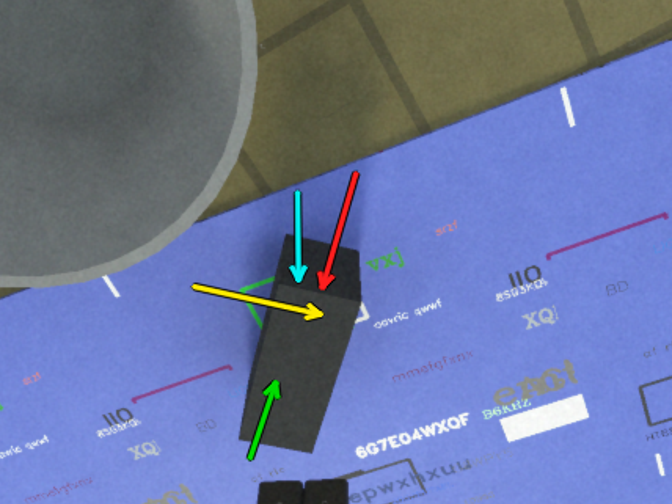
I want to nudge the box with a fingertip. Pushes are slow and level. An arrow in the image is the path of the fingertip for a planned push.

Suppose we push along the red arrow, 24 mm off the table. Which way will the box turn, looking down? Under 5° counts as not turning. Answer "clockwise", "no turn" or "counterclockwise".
no turn
